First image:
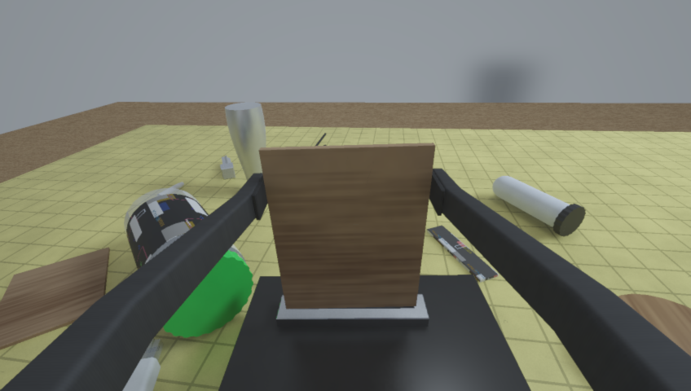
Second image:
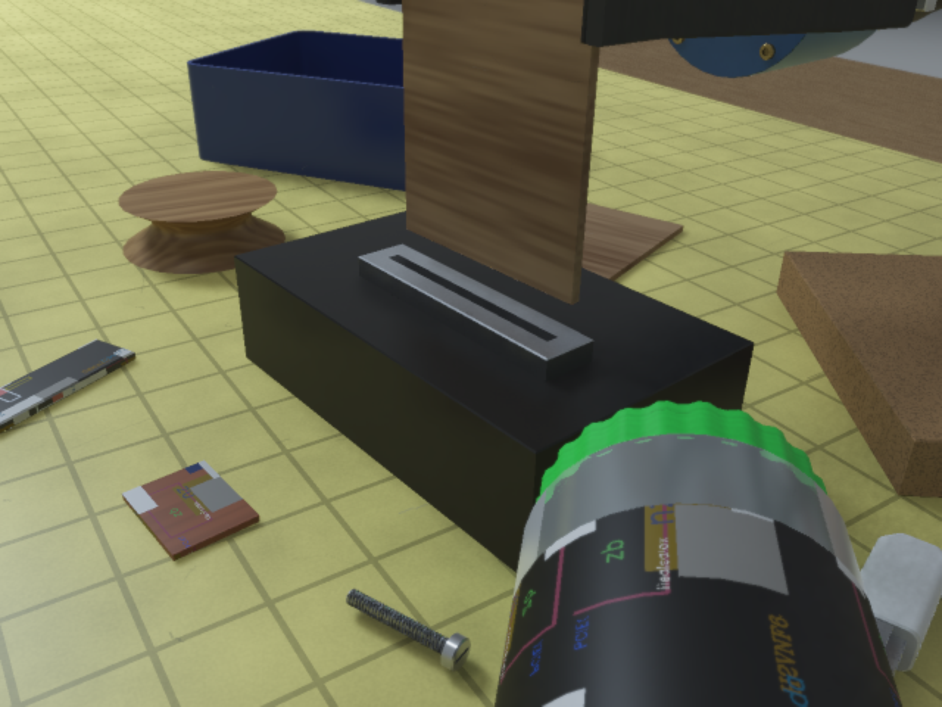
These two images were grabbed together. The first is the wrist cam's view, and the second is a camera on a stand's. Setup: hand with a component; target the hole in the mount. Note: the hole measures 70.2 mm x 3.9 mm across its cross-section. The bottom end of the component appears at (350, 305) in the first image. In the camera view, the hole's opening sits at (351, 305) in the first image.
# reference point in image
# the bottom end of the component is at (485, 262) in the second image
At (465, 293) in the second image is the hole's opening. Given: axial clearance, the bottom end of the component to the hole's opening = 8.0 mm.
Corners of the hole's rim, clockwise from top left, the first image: (291, 303), (413, 302), (414, 308), (289, 309)
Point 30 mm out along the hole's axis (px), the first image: (351, 265)
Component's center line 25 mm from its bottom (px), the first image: (350, 270)
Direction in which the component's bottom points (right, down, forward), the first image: [0.03, 0.88, 0.48]
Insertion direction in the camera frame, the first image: [0.03, 0.88, 0.48]
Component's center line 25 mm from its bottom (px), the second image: (487, 177)
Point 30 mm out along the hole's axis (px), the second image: (467, 192)
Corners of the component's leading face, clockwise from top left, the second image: (406, 229), (414, 227), (578, 302), (570, 305)
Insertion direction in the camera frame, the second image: [-0.02, 0.87, 0.49]
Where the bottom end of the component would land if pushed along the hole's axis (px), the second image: (484, 288)
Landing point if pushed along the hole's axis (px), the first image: (351, 315)
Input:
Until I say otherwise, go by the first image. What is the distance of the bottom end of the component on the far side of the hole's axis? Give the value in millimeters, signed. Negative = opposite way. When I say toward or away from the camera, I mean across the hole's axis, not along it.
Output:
-7
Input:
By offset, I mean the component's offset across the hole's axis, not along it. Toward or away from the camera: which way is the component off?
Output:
Toward the camera
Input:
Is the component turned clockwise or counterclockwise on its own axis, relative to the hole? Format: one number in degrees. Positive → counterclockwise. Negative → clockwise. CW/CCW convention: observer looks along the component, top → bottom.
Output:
1
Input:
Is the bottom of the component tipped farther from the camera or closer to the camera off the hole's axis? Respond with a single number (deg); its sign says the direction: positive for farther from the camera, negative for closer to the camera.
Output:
0
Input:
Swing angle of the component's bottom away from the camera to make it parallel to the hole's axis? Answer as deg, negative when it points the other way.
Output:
0
